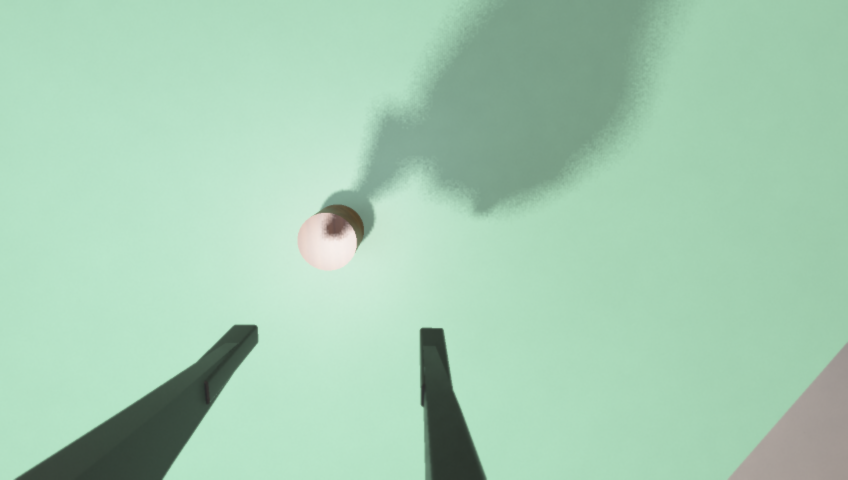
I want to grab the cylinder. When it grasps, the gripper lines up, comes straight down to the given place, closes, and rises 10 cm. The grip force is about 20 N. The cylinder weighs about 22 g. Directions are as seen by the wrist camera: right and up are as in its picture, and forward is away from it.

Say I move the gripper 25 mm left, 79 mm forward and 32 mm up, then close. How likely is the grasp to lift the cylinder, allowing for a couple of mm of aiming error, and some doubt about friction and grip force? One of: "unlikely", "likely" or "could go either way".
unlikely

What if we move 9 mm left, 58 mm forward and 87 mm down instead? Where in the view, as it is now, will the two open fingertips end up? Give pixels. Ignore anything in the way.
(284, 475) and (402, 476)

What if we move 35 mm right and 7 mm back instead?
(347, 339) and (514, 342)
